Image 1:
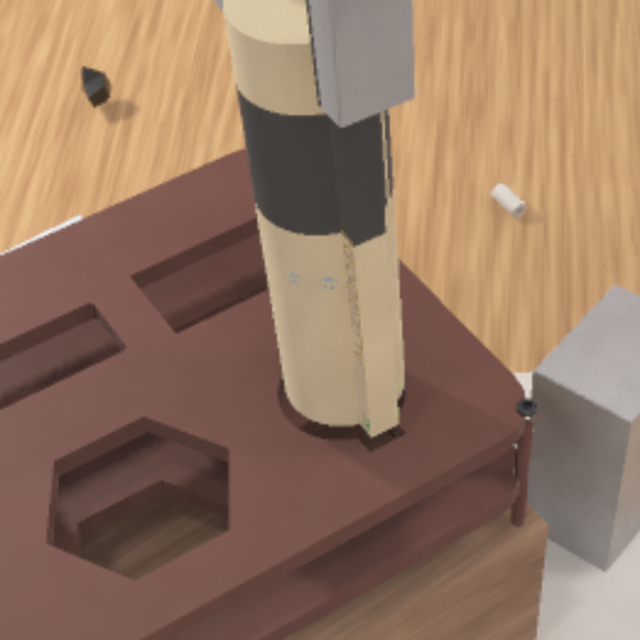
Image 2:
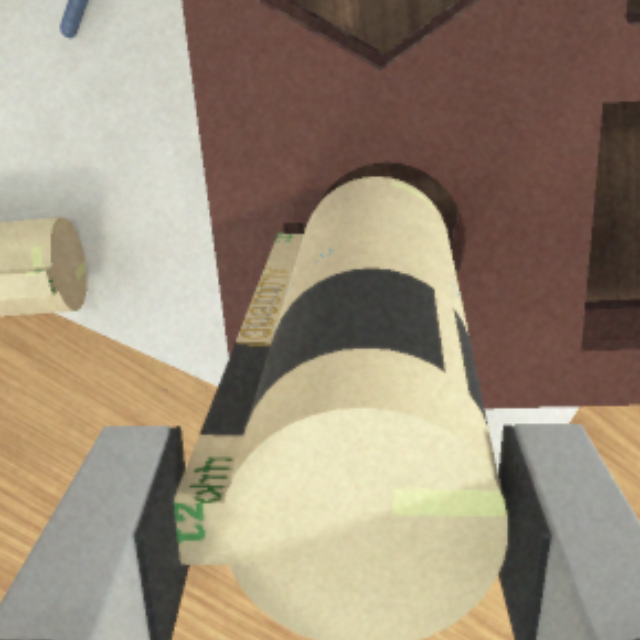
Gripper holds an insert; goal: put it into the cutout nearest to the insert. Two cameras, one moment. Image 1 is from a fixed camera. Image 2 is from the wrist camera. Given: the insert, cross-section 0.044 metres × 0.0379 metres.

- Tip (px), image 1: (345, 380)
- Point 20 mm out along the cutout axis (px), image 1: (338, 346)
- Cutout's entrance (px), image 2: (385, 244)
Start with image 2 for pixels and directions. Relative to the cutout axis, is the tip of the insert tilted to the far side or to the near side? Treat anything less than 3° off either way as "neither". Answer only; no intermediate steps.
neither
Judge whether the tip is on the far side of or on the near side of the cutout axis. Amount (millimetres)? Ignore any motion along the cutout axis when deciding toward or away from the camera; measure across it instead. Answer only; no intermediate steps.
0.4 mm to the far side
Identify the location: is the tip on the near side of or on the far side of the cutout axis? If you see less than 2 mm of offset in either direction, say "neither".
neither
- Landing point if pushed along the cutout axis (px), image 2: (376, 245)
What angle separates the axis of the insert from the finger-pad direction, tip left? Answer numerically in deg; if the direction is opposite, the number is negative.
-3
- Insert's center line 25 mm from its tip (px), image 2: (374, 283)
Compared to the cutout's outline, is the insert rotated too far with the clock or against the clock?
with
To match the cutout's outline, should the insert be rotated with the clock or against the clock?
against
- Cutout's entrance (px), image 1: (341, 390)
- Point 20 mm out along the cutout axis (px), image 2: (383, 268)
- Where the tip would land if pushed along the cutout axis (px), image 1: (346, 394)
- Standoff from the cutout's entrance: 6.9 mm
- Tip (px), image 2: (375, 253)
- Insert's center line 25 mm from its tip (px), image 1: (338, 323)
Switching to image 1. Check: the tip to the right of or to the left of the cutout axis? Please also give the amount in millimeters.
1.3 mm right
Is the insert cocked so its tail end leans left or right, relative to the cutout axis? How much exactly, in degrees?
1° left
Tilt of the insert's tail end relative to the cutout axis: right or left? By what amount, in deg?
1° left
